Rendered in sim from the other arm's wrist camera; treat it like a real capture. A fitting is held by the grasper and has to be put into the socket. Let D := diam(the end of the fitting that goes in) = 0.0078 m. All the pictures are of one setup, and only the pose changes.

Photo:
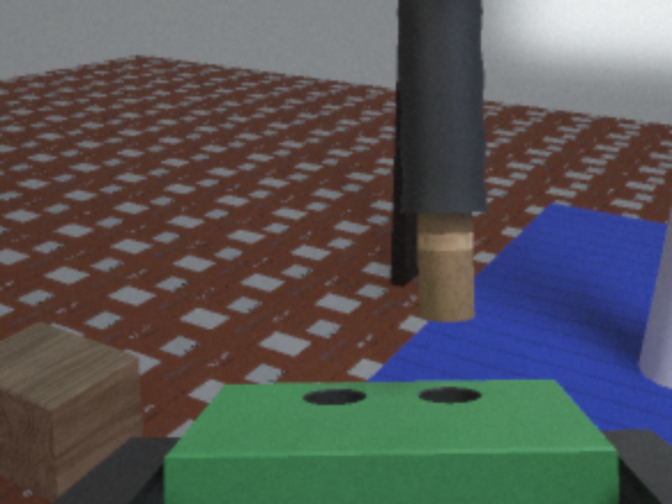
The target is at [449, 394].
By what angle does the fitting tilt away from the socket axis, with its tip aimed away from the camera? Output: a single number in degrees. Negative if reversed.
0
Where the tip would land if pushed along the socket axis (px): [448, 394]

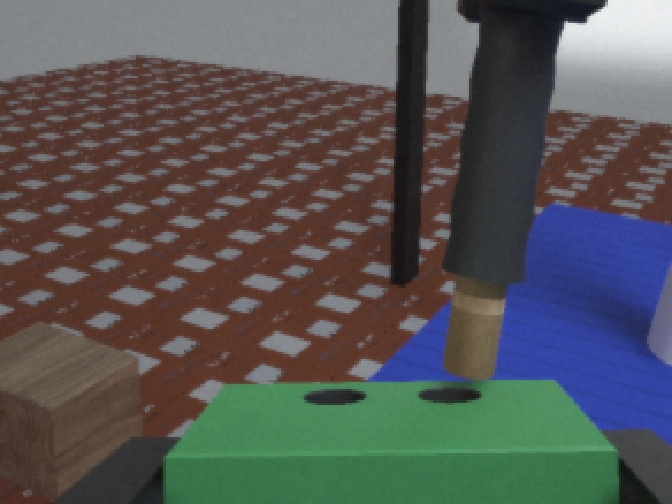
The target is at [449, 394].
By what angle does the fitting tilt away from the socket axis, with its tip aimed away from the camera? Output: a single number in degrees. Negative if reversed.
5
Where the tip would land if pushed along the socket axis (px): [468, 382]

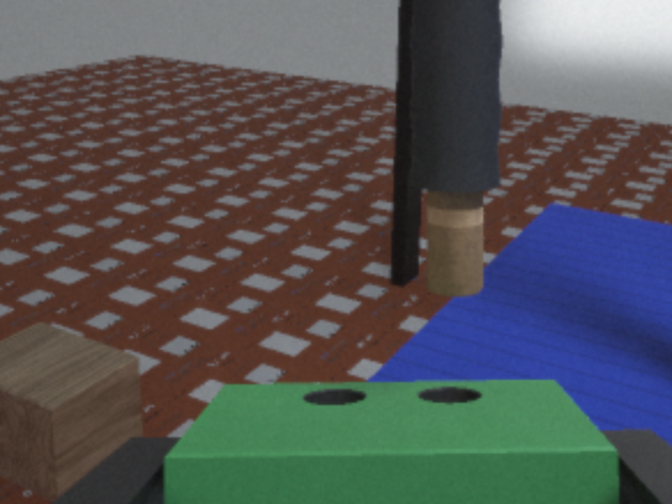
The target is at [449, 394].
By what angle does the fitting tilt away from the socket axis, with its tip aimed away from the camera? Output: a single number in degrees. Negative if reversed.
12
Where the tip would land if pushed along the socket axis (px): [457, 397]

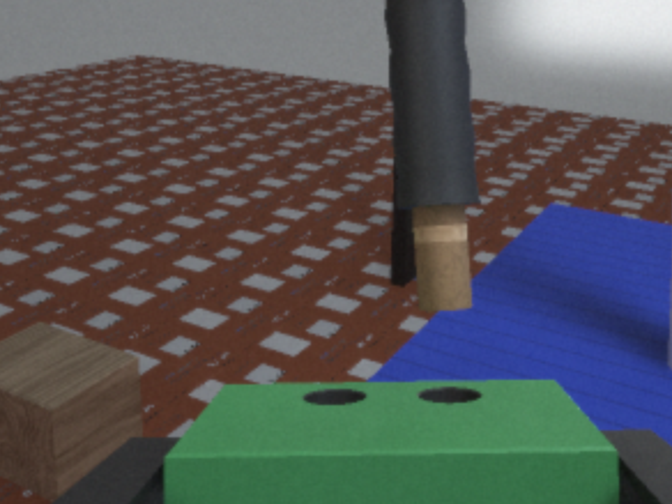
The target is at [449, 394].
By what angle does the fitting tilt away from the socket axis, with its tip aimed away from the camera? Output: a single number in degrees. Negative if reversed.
-3
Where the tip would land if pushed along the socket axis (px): [447, 388]

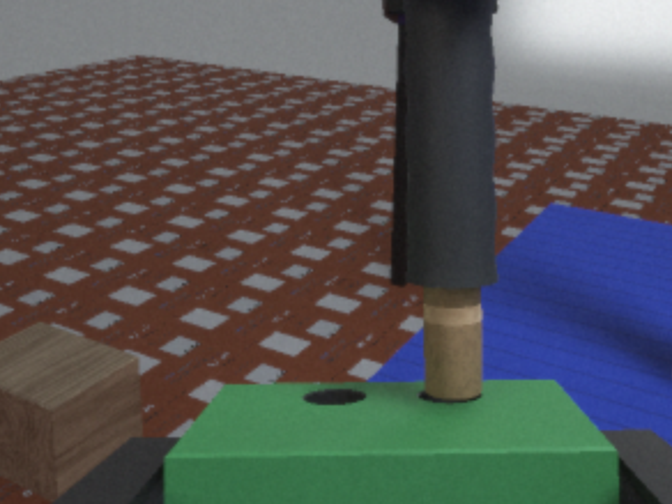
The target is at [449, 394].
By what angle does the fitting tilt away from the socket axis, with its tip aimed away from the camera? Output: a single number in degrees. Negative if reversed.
3
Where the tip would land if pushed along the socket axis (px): [453, 402]

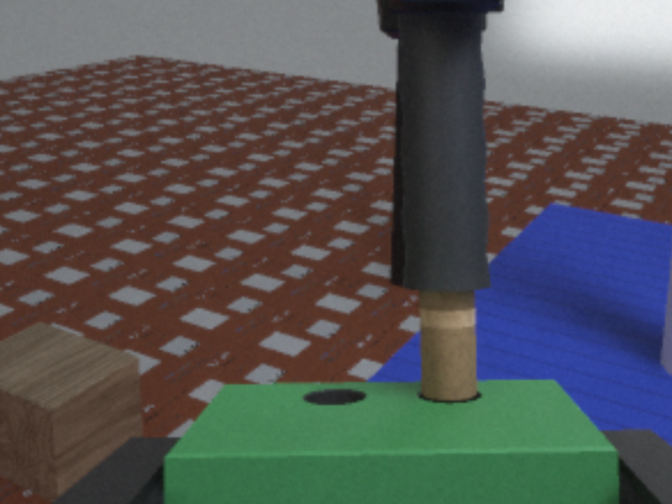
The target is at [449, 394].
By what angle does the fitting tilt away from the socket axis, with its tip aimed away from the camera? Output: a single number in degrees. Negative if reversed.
0
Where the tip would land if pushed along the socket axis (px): [449, 394]

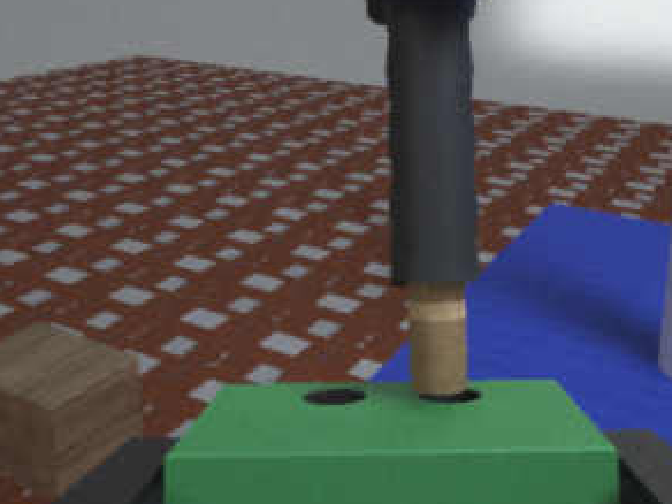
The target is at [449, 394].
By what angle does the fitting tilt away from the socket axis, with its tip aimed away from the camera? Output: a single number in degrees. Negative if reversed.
0
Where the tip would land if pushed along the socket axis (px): [439, 400]

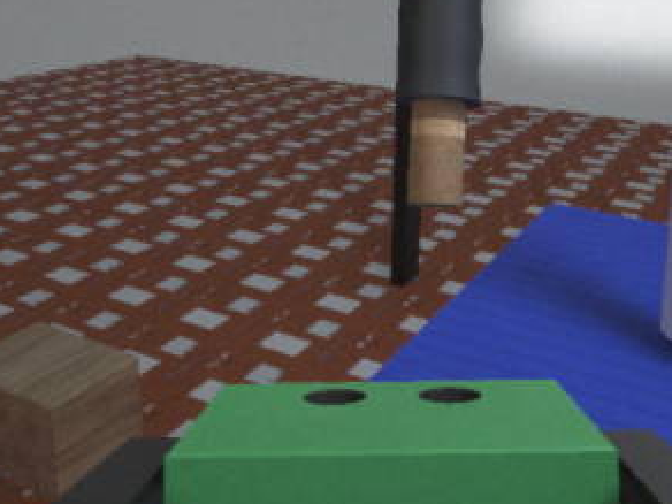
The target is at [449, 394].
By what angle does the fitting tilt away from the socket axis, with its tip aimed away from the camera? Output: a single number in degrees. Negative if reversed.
-5
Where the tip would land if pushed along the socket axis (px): [438, 394]
